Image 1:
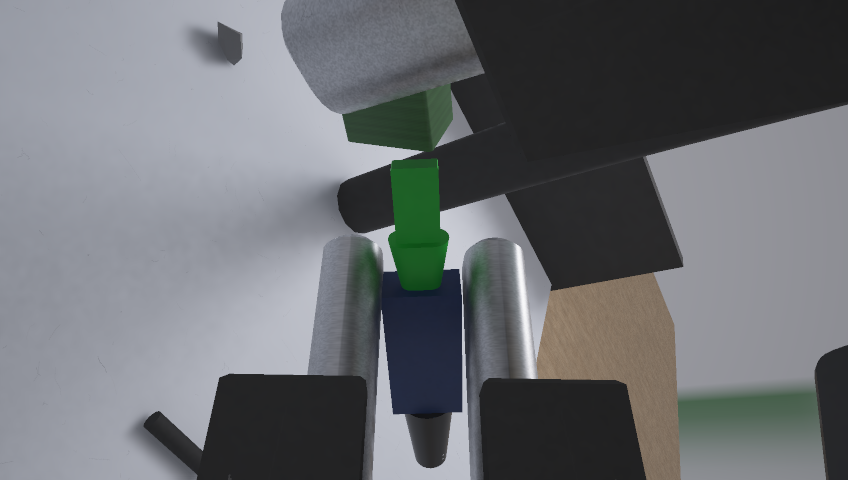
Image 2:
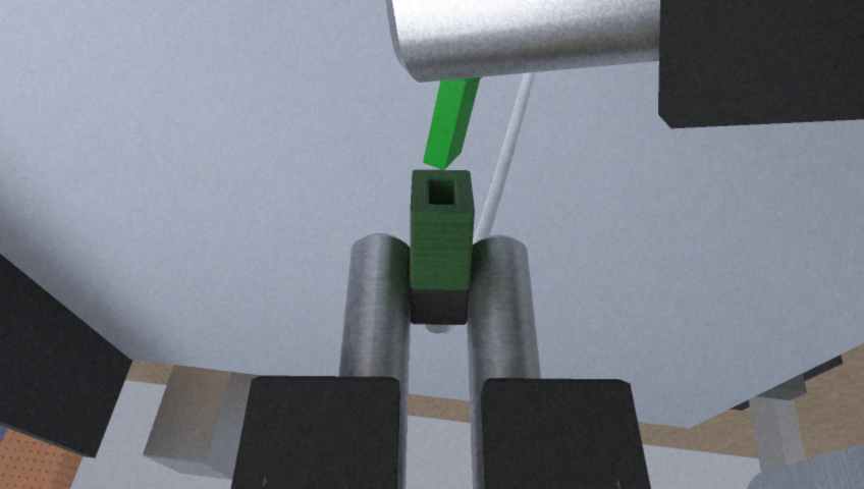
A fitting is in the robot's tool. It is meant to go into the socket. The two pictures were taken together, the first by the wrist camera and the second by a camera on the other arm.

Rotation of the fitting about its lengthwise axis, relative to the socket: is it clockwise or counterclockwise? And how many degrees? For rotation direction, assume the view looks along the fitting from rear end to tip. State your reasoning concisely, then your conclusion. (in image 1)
Across its tip, its midline runs from (390, 164) to (438, 162)
Matched to the socket, that would run from (392, 160) to (436, 166)
So it's rolled about 22° clockwise
Answer: clockwise, 22°
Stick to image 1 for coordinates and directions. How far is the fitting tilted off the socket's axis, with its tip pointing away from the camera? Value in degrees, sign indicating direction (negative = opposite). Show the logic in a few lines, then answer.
Tip at (414, 163)
50 mm back along its center line: (426, 379)
If it were straight, that would be at (441, 348)
The difference has a component of 31.2 px towards the camera
At about 3.84 px/mm, that's 31.2 / 3.84 = 8.1 mm
Its rear end leans asin(8.1 / 50) = 9° that way, so its tip points away from the camera
Answer: 9
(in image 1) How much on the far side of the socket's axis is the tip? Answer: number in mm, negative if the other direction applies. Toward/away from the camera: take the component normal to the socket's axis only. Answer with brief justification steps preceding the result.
Image 1: tip at (414, 163), socket at (400, 129)
Image 2: tip at (442, 158), socket at (441, 190)
Let g be the gap along the axis, d the offset away from image 1's camera, and s the offset to the right in image 1
s ≈ 1.3 mm
In image 1 it looks 5.8 mm out along the axis: 0.86 g - 0.51 d = 5.8
In image 2 it looks -0.1 mm across the axis (right is positive): -0.9 d - 0.43 s = -0.1
Solving: g = 6.4 mm, d = -0.5 mm
Answer: -0.5
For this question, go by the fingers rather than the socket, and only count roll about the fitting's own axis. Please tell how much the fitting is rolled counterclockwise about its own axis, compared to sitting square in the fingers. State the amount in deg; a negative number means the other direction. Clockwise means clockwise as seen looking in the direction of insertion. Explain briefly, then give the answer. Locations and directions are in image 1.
Across its tip, its midline runs from (390, 164) to (438, 162)
Square in the fingers, that would run from (390, 164) to (438, 162)
So it's rolled about 0°
Answer: 0
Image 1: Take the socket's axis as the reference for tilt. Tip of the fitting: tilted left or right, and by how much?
Right by 5°
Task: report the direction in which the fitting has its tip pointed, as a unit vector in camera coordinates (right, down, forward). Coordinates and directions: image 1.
[-0.04, -0.84, -0.54]
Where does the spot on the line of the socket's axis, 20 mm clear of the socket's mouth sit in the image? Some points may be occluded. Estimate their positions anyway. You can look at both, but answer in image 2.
(445, 69)
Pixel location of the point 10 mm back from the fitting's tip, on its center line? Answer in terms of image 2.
(456, 97)
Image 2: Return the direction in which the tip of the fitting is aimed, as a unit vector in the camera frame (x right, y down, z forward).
[-0.20, 0.80, 0.56]
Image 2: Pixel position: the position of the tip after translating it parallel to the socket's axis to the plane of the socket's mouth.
(441, 194)
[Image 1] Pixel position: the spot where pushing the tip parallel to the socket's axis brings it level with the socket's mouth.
(409, 129)
